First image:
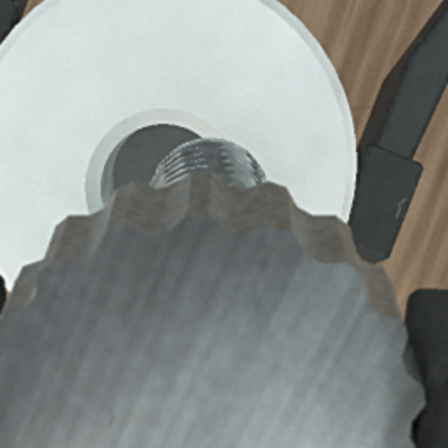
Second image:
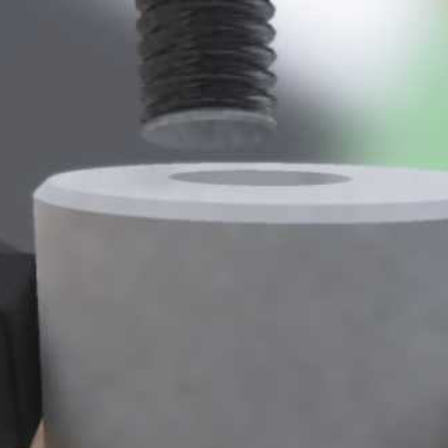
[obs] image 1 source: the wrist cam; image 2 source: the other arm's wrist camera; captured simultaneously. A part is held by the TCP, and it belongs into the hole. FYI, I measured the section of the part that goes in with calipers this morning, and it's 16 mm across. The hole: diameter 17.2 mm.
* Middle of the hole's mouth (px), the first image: (162, 189)
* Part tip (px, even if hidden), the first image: (209, 194)
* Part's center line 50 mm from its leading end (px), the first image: (200, 368)
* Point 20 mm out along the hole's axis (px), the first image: (161, 199)
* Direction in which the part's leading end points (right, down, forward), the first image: [0.07, -0.49, 0.87]
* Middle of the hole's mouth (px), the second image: (260, 177)
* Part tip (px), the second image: (209, 135)
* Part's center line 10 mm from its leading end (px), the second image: (206, 45)
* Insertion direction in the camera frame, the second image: [-0.01, 0.96, 0.29]
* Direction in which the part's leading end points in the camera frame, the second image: [0.03, 1.00, 0.03]
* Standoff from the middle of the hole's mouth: 4.7 mm
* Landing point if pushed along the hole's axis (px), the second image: (208, 177)
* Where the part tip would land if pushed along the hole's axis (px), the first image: (208, 191)

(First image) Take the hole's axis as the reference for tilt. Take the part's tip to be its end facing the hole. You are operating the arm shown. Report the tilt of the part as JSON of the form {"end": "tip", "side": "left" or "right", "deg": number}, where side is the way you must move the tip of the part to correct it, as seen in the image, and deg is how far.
{"end": "tip", "side": "left", "deg": 2}

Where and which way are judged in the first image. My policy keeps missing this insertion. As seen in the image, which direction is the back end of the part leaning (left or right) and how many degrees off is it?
Left, 2 degrees

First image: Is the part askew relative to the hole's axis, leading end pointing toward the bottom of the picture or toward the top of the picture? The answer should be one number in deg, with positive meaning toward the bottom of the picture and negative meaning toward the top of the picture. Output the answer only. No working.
-15

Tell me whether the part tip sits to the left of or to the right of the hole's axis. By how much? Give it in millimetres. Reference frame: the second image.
Left, 5.9 mm

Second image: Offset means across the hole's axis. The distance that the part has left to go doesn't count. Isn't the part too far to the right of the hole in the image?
No
